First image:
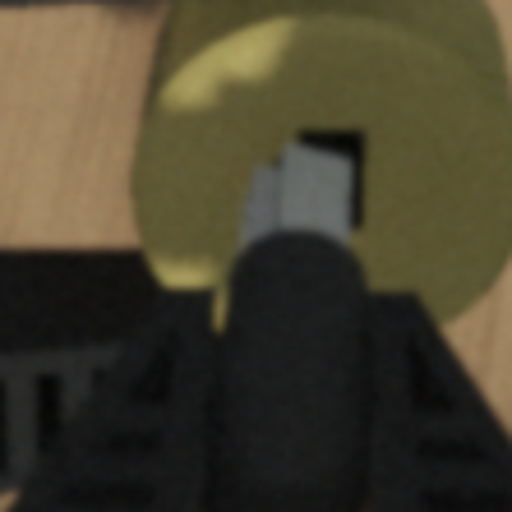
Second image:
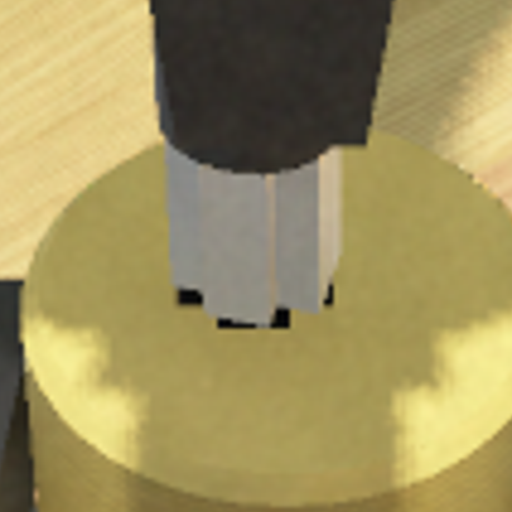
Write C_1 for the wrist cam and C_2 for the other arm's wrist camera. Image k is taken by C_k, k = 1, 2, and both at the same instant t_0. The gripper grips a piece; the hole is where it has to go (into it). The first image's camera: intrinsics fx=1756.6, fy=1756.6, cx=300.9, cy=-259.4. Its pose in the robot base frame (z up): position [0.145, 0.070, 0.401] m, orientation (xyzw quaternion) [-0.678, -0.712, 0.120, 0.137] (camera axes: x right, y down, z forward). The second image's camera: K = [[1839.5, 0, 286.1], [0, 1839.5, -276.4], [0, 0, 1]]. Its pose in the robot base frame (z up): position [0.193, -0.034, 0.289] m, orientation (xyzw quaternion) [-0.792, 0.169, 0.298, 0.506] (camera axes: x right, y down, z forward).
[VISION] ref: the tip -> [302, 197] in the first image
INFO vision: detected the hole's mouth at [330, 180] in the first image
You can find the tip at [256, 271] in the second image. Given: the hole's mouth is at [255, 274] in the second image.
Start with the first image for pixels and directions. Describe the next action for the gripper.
Turn the piece 15.0 deg counterclockwise, as seen from its rear end. Move the piece 2.8 mm right. Then slide it straight in.

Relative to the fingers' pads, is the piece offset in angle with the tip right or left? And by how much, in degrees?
Right, 1.4 deg
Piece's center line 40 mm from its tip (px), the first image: [285, 480]
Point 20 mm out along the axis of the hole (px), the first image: [329, 302]
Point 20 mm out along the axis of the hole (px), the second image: [252, 67]
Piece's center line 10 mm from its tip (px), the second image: [254, 170]
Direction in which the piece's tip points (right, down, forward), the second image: [0.01, 0.89, 0.46]
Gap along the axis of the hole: 2.9 mm
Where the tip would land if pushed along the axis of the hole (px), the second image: [257, 300]
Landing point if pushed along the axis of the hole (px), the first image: [302, 181]
